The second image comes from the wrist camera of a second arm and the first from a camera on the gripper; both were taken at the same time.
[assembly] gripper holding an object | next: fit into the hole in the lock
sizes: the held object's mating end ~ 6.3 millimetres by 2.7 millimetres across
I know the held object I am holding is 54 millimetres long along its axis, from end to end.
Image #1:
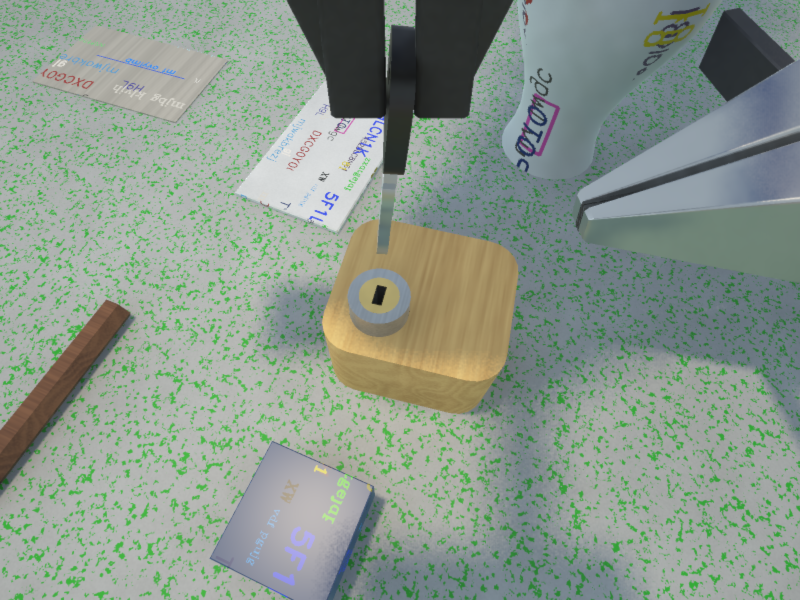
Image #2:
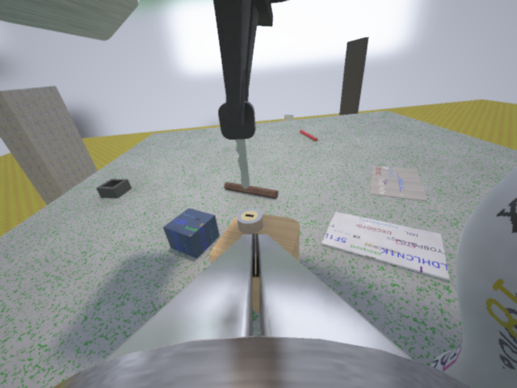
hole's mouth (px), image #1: [379, 295]
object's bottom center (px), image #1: [381, 251]
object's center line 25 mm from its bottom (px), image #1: [389, 180]
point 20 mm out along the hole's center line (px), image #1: [379, 257]
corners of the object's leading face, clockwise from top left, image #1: [376, 247], [387, 248], [387, 254], [376, 253]
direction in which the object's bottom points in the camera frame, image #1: [-0.10, 0.49, 0.87]
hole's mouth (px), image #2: [249, 215]
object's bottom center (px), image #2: [245, 187]
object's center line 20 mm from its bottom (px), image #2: [242, 160]
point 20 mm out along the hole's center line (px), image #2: [246, 191]
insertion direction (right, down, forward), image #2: [0.09, 0.85, 0.51]
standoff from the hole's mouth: 23.5 mm
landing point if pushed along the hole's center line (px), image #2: [249, 216]
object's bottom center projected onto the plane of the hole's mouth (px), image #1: [381, 295]
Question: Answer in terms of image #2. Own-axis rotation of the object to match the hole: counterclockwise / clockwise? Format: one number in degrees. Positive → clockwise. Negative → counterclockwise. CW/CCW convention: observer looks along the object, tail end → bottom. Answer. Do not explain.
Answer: 14
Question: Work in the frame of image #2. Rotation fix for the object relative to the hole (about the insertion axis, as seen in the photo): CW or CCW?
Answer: CW
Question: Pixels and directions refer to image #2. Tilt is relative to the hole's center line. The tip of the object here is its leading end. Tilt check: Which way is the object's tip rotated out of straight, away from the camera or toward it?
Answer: The tip is rotated 4° away from the camera.
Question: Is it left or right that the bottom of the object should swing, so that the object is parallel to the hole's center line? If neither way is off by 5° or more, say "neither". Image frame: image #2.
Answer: neither
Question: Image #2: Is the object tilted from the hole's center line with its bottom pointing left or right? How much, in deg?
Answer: 0°
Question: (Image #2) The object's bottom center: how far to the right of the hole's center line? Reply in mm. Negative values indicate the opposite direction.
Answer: -0.3
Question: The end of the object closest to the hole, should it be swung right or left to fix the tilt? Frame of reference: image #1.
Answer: It should be swung right.
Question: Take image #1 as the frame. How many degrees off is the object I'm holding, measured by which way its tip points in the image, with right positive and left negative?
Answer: -3°
